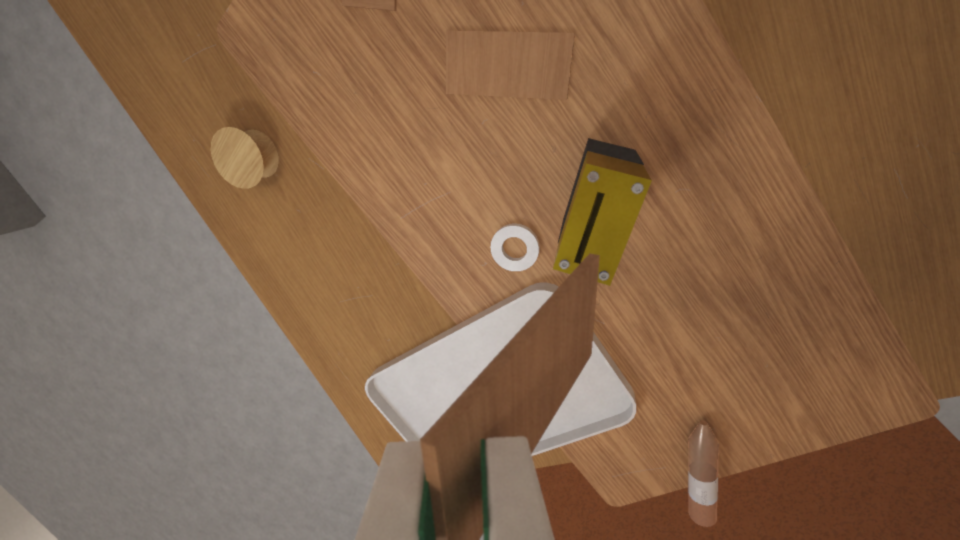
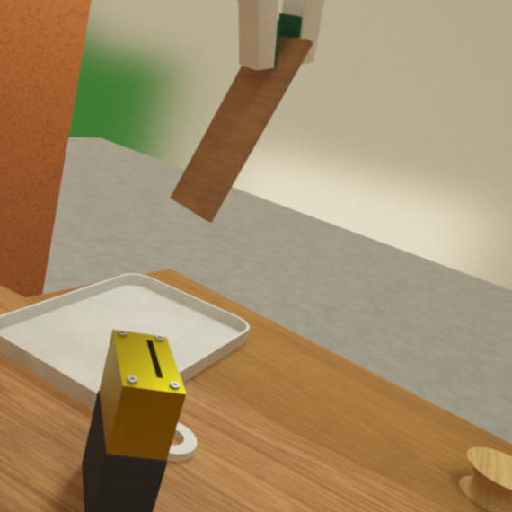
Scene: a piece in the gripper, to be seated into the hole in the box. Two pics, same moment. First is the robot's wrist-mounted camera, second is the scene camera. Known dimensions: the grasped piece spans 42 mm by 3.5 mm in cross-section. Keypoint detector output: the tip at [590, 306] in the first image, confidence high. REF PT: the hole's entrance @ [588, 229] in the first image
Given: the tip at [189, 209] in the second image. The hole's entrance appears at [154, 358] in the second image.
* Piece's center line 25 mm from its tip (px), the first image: [564, 343]
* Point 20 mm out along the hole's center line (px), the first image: [588, 241]
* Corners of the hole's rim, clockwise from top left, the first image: [597, 191], [604, 193], [580, 264], [573, 262]
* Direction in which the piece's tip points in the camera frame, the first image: [0.53, -0.40, 0.74]
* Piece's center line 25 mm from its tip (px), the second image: [214, 165]
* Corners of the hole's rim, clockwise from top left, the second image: [146, 339], [152, 340], [163, 378], [156, 377]
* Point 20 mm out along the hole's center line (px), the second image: [162, 327]
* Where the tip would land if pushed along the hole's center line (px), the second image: [151, 357]
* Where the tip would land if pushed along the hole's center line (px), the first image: [592, 229]
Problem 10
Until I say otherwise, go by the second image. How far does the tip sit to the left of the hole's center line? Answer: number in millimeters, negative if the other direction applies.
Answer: 1.8
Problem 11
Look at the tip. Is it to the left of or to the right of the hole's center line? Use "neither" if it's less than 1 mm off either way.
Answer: Left
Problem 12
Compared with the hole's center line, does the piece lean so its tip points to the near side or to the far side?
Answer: Near side
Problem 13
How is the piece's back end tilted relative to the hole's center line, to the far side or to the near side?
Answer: Far side
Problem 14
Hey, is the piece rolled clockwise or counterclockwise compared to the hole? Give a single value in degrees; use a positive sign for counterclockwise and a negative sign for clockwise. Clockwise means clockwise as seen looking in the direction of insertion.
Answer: 13.9
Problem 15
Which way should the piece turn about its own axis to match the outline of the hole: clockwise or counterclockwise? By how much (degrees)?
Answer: 13.9° clockwise
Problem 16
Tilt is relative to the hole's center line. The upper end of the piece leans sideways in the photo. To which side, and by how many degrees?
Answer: Right, 14.7°
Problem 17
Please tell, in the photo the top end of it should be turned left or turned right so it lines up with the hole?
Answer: left
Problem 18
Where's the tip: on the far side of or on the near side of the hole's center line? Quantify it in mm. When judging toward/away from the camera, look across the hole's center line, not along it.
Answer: 0.7 mm to the near side
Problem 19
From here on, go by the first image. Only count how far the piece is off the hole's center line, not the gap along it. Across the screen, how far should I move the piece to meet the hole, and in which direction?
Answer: 1.8 mm to the left
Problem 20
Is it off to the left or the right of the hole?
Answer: right
